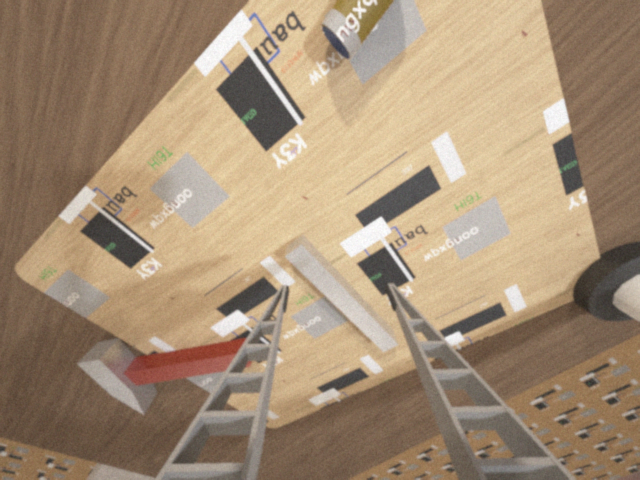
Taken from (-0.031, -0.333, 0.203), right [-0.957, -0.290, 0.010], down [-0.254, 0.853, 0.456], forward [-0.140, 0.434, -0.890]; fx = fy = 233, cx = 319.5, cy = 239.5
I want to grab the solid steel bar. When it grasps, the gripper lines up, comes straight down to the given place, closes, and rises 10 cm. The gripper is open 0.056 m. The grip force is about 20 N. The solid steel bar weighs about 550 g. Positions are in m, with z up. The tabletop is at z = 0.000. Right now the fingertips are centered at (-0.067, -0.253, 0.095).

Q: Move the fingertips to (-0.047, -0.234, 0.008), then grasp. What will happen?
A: It slips out as the fingers close.
